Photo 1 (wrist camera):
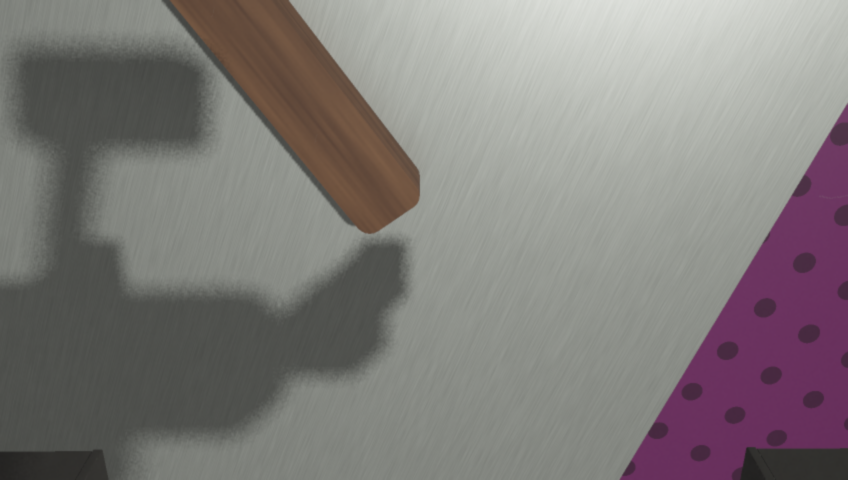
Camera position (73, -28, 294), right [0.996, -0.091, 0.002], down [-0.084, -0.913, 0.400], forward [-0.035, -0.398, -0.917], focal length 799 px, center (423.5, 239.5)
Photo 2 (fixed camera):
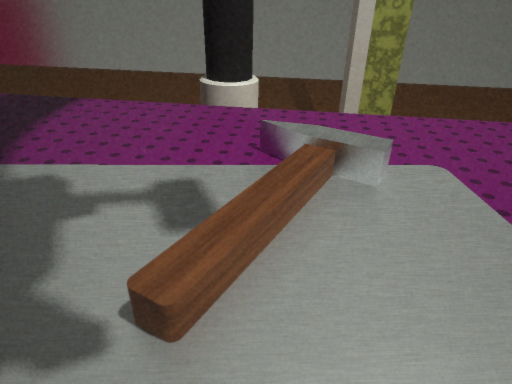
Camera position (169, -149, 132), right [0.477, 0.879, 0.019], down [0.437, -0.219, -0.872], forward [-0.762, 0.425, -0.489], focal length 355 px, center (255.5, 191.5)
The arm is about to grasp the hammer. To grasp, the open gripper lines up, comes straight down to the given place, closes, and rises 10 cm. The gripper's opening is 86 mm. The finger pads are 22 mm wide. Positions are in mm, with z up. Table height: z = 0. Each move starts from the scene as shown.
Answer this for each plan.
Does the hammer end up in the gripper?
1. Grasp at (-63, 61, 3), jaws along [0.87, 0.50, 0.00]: No.
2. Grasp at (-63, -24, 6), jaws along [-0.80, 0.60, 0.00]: No.
